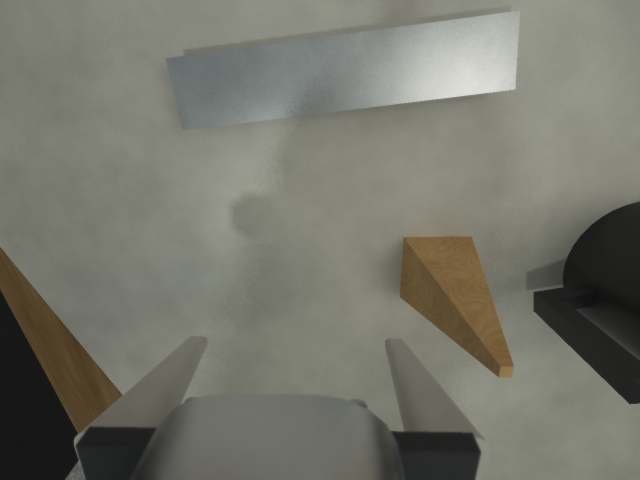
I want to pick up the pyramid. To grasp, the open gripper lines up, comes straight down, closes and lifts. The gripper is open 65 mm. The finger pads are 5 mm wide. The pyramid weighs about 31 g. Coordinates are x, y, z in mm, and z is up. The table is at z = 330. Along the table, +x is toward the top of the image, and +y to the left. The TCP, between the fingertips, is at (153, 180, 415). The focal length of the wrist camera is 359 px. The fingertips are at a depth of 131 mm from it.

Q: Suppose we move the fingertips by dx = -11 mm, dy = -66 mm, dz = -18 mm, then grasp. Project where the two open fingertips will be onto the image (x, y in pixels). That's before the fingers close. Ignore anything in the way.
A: (379, 337) and (534, 339)

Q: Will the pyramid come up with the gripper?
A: Yes.

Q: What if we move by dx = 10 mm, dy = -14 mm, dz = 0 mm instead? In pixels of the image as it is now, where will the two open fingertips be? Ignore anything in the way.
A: (242, 317) and (425, 319)

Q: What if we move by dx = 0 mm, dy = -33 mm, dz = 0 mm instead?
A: (297, 342) and (476, 344)

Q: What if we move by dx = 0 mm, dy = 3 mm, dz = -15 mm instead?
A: (212, 319) and (372, 321)

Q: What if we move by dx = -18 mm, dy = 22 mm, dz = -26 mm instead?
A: (180, 338) and (323, 340)

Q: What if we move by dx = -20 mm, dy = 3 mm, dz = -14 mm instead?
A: (215, 361) and (369, 363)

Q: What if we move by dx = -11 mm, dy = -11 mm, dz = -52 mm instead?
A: (261, 298) and (388, 299)

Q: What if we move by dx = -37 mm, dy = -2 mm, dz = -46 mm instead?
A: (246, 348) and (370, 349)

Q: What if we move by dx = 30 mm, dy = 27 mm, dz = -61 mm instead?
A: (184, 214) and (314, 216)
